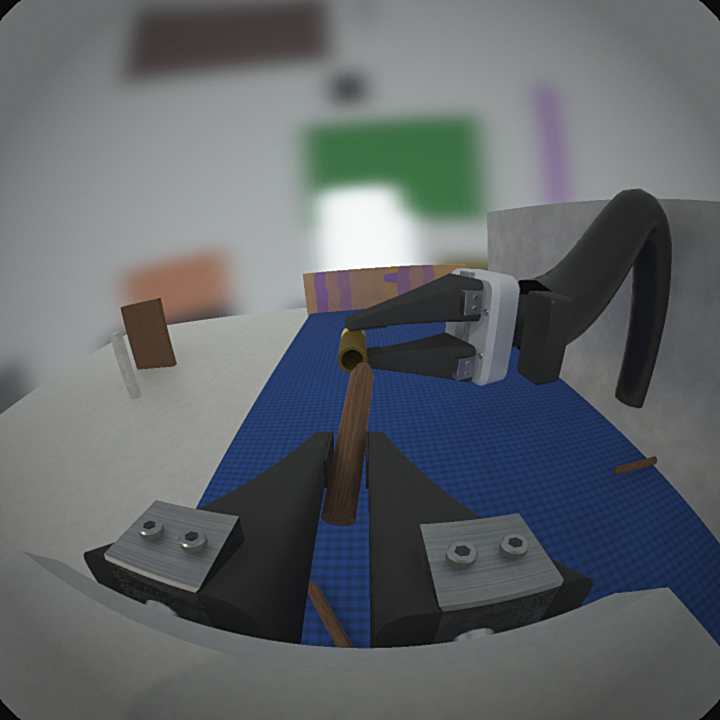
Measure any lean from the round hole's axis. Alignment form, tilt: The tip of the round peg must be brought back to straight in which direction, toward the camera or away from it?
The tip must be brought back 13° away from the camera.

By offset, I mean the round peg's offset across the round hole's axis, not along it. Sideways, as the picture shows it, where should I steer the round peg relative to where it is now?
Further left

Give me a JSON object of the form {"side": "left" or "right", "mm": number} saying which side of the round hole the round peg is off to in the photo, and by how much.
{"side": "right", "mm": 6.1}

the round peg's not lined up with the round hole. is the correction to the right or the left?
to the left

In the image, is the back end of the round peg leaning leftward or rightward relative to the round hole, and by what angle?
Leftward, 6°

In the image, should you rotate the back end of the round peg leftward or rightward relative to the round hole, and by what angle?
Rightward, 6°
